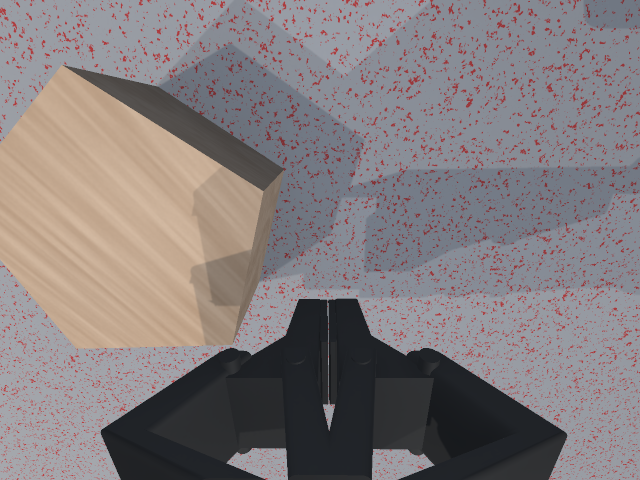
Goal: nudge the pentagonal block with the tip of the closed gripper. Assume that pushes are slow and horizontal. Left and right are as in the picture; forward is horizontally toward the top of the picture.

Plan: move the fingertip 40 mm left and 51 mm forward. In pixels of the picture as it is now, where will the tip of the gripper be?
(179, 170)

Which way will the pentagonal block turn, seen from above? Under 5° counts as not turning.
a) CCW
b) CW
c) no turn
a

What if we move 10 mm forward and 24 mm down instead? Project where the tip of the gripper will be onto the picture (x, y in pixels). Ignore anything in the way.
(328, 269)

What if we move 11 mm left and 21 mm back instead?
(297, 376)

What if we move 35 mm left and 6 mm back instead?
(225, 342)

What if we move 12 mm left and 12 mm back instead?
(292, 356)
